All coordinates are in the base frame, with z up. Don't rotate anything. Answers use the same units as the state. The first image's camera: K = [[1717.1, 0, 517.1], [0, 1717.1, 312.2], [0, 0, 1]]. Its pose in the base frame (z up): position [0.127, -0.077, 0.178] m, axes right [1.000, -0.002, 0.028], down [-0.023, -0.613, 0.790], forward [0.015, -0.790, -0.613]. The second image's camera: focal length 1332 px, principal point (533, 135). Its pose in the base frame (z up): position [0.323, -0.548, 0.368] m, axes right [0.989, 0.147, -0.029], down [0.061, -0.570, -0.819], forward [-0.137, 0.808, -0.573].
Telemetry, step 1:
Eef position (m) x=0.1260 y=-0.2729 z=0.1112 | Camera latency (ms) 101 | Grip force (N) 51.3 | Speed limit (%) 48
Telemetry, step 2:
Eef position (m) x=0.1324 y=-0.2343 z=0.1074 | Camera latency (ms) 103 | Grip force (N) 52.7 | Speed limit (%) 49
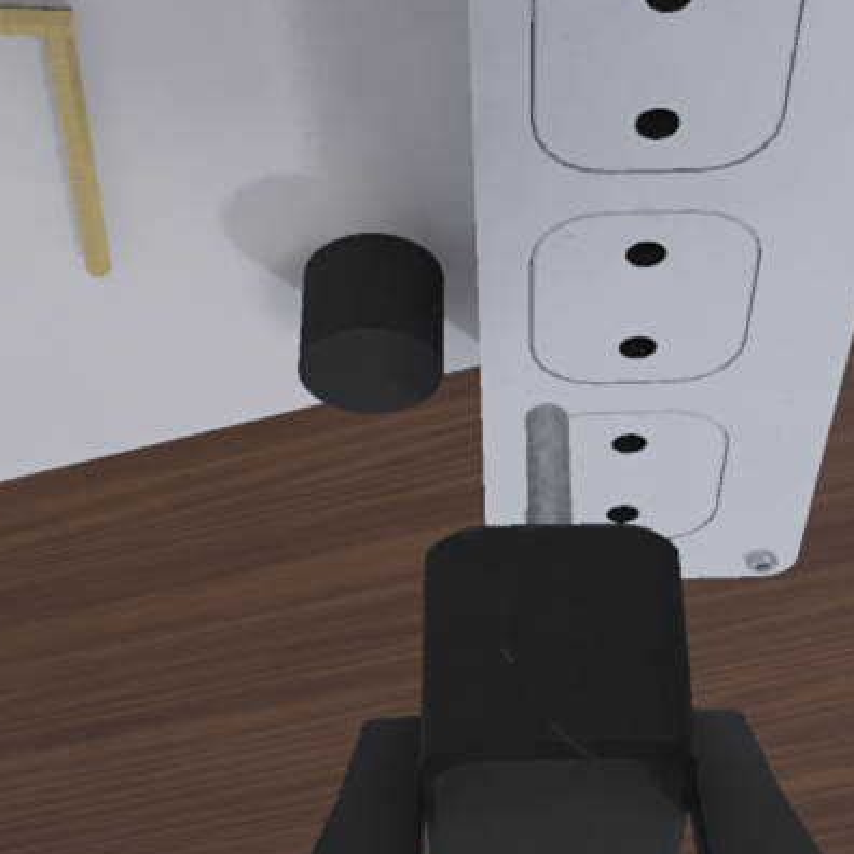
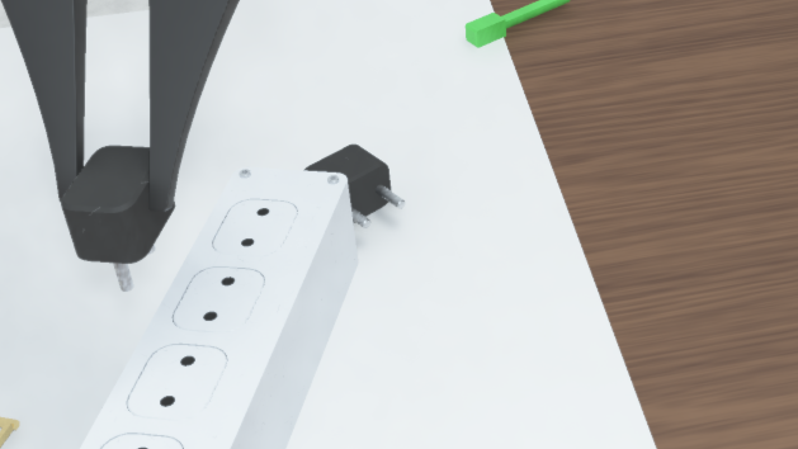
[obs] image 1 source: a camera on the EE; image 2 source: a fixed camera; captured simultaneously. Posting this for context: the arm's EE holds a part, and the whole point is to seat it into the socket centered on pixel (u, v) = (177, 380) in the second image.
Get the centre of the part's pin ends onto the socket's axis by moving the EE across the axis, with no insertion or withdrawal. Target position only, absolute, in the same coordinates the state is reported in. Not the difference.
x=0.1460 y=-0.2508 z=0.1074
